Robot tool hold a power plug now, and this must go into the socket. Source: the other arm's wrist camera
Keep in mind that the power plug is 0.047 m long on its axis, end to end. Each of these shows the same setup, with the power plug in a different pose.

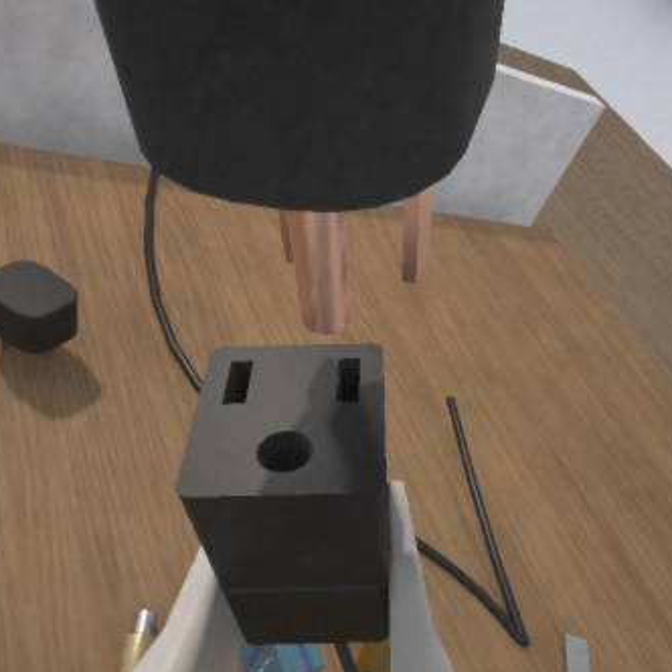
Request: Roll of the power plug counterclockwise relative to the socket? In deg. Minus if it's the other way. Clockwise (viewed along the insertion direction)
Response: -16
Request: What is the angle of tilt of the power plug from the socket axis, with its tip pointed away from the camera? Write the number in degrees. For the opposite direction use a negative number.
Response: 3
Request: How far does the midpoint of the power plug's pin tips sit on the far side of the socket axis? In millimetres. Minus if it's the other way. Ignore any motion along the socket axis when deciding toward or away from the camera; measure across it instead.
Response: 6
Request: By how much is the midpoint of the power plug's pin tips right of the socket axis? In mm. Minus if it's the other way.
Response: 7
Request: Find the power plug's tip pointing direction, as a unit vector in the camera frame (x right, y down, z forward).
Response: [-0.01, 0.60, 0.80]

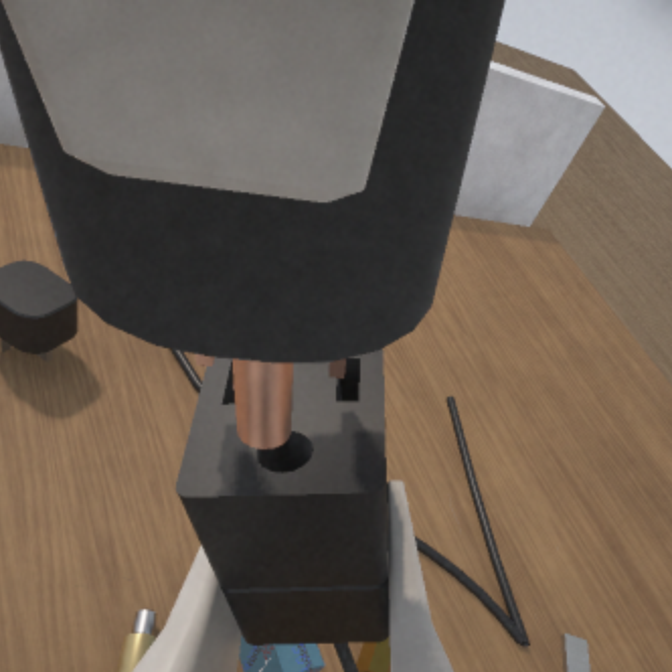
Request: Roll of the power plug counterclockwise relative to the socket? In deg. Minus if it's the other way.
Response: 1
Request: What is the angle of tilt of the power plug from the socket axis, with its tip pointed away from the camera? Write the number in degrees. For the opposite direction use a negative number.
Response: 3
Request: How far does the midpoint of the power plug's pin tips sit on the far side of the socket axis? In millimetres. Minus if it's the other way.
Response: -4
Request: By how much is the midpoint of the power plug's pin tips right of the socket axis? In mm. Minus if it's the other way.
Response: -1
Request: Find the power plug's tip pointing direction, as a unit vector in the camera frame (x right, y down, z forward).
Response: [-0.15, 0.62, 0.77]

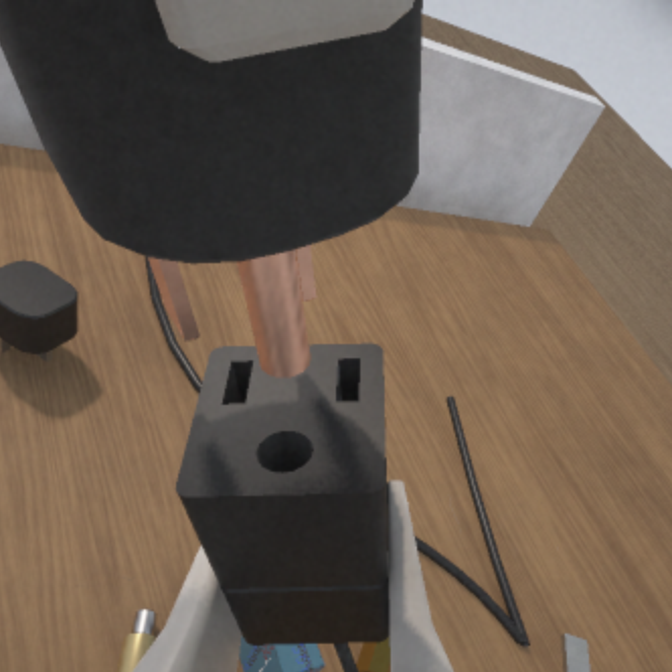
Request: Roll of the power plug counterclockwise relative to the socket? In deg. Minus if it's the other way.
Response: 29
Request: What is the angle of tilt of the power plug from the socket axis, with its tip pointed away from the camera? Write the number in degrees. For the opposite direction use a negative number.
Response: 0
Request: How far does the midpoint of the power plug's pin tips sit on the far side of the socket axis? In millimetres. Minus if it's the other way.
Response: 2
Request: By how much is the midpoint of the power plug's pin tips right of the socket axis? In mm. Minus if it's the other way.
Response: -1
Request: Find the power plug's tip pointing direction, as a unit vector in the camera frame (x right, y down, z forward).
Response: [0.01, 0.63, 0.78]

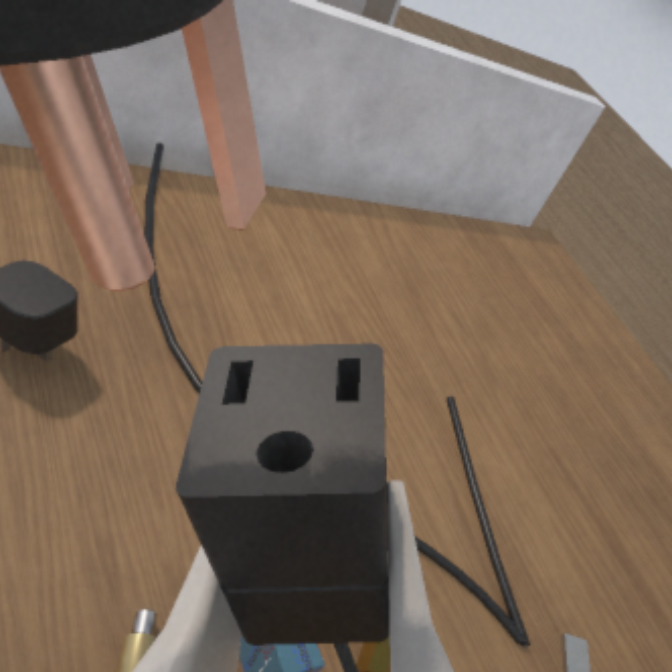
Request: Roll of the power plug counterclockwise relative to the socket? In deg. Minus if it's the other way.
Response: -11
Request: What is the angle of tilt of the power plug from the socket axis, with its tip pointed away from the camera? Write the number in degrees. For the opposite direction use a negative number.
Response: 0
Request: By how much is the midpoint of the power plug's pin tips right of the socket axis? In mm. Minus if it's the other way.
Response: -8
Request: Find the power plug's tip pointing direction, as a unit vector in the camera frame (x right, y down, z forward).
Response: [0.01, 0.63, 0.78]

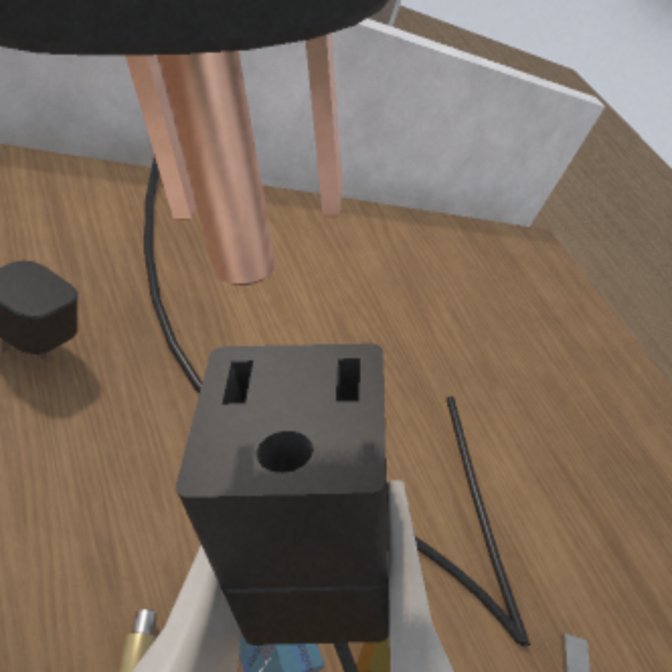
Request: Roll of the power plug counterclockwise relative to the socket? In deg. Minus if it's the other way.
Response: 0
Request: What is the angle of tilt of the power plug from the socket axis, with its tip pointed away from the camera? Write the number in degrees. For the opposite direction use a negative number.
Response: 0
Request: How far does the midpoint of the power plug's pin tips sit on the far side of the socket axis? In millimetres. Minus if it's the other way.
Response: 0
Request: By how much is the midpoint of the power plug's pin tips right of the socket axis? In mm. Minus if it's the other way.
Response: 0
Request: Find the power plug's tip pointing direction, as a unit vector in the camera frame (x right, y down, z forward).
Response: [0.01, 0.63, 0.78]

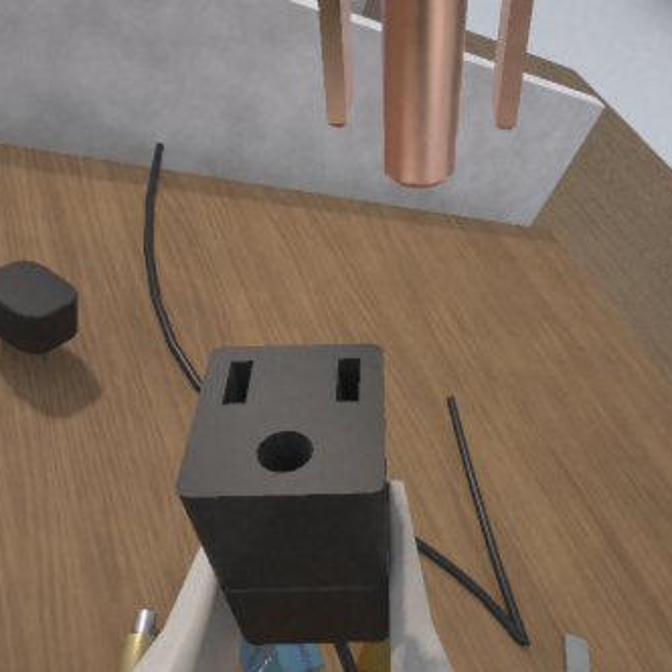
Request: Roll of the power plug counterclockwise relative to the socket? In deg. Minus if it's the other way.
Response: -4
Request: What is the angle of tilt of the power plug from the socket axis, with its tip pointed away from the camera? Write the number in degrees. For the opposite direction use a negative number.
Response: -1
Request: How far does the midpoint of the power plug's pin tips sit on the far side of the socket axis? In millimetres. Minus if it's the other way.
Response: -2
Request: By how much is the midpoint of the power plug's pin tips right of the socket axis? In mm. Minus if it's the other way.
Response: 13
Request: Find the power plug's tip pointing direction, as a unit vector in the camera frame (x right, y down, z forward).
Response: [0.00, 0.64, 0.77]

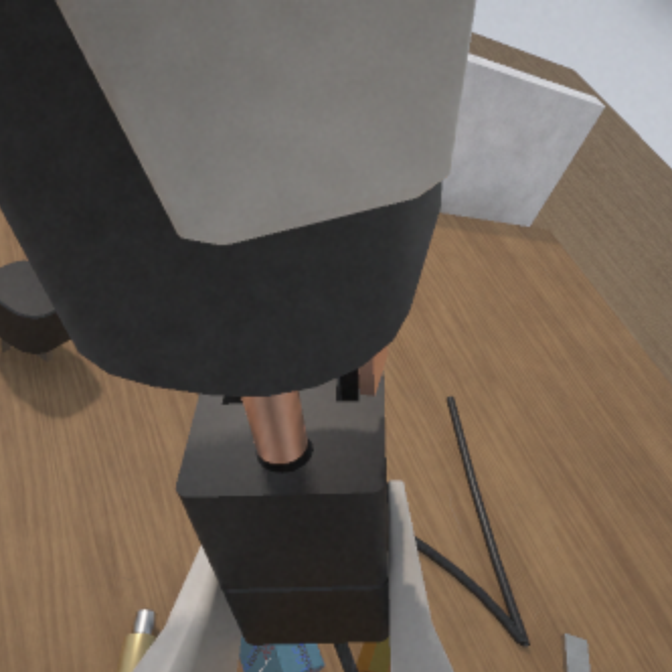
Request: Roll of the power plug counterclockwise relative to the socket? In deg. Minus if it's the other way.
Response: -13
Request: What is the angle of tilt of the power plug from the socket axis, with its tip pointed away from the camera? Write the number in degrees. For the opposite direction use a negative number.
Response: 2
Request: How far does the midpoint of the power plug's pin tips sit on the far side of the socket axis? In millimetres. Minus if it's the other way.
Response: -5
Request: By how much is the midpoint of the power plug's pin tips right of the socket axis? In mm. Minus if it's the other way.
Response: 1
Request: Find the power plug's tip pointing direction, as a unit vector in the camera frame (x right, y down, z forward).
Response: [0.01, 0.60, 0.80]

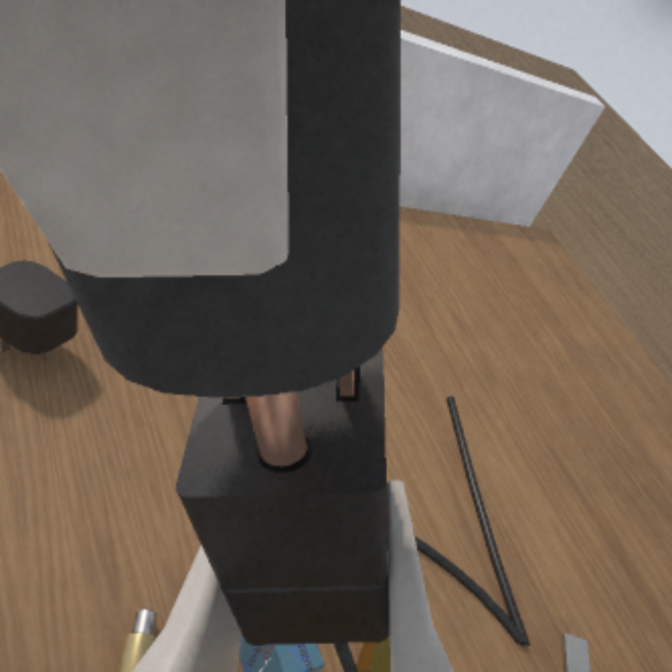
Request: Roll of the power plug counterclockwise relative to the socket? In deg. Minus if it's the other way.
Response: 0
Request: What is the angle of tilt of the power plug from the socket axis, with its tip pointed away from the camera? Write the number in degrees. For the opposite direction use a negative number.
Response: 0
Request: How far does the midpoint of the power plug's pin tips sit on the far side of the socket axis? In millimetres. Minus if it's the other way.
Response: 0
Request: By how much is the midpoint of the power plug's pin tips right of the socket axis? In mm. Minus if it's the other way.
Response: 0
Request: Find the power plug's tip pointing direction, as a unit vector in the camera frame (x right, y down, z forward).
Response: [0.01, 0.63, 0.78]
